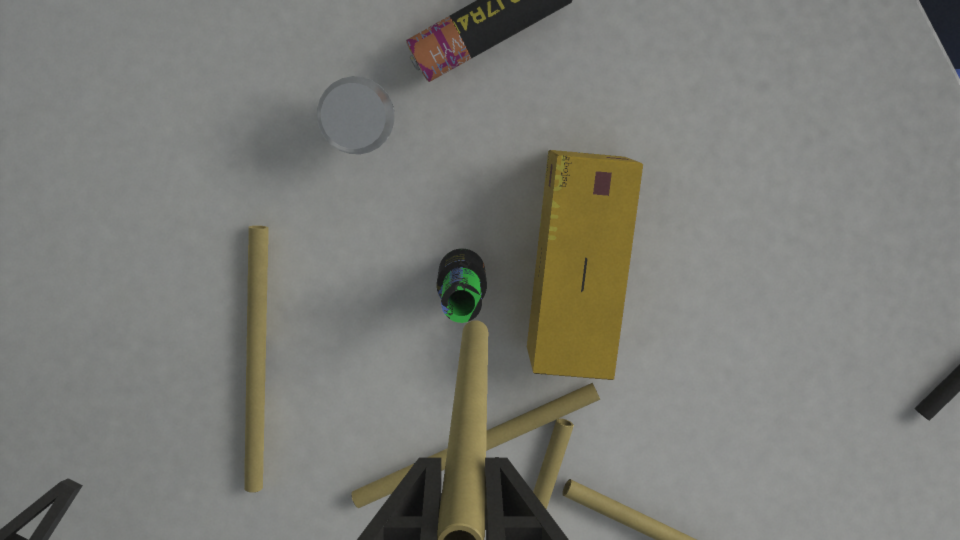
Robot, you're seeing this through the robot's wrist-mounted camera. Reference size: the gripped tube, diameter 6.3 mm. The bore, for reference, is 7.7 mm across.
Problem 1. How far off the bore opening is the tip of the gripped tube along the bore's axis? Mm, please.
Hard to tell from nearly end-on: probably 16 to 39 mm. A look from the side would settle it.
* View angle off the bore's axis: 15°
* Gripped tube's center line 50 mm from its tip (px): [469, 414]
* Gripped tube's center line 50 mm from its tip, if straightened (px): [479, 415]
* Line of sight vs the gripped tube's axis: 17°

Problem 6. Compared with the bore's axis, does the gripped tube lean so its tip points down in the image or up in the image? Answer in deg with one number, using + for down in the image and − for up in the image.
0
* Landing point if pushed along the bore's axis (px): [473, 300]
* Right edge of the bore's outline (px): [475, 303]
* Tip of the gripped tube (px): [475, 332]
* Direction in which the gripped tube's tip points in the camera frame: [0.02, -0.20, 0.98]
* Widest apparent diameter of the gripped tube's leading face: 26 px
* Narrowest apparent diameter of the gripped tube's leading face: 25 px
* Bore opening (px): [461, 303]

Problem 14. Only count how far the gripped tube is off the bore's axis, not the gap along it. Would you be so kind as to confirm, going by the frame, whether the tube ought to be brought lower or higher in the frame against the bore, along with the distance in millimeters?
Lower, 0.8 mm

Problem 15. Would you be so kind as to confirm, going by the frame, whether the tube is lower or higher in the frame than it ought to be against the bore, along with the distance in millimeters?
Higher, 0.8 mm
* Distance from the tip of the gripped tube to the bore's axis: 3.5 mm
